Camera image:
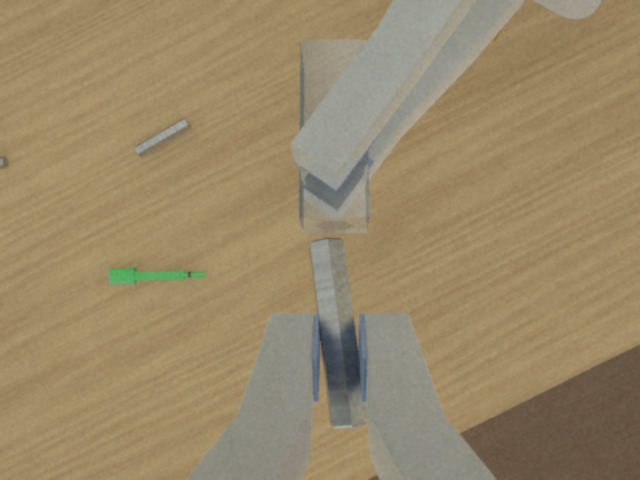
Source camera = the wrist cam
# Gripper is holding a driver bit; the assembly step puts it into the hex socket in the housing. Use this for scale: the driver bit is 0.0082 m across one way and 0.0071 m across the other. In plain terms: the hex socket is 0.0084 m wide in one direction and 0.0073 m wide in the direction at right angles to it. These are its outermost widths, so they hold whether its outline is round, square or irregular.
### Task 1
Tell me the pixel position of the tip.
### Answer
(325, 241)
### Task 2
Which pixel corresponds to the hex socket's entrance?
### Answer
(334, 225)
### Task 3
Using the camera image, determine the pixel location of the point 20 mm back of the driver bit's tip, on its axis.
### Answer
(337, 334)
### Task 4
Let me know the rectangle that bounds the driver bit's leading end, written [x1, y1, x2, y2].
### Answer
[311, 237, 339, 245]
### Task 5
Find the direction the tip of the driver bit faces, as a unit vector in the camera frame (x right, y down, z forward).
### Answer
[-0.12, -0.96, 0.24]
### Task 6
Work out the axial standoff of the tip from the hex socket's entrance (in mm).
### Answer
2.3
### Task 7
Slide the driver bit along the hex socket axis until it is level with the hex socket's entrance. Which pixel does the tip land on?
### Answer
(325, 231)
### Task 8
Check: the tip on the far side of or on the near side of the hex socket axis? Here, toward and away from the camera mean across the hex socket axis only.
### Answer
far side
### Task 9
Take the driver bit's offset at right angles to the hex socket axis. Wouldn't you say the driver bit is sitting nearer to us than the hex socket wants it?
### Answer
No
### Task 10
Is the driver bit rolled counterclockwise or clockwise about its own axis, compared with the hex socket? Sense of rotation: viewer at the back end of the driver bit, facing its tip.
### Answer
counterclockwise
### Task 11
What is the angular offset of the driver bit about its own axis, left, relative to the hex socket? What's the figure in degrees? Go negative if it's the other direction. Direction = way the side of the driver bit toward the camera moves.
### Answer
23
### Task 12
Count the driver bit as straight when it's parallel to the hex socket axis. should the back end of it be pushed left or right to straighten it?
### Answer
left
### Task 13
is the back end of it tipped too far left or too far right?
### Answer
right
